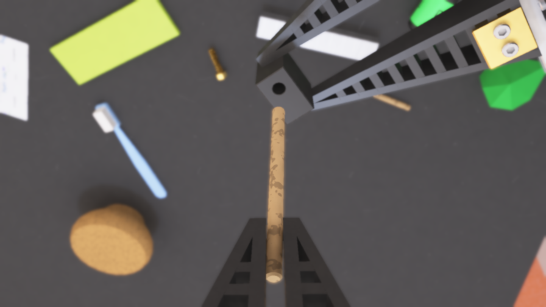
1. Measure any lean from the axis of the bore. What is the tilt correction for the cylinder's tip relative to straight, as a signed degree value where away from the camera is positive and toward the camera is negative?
+11°
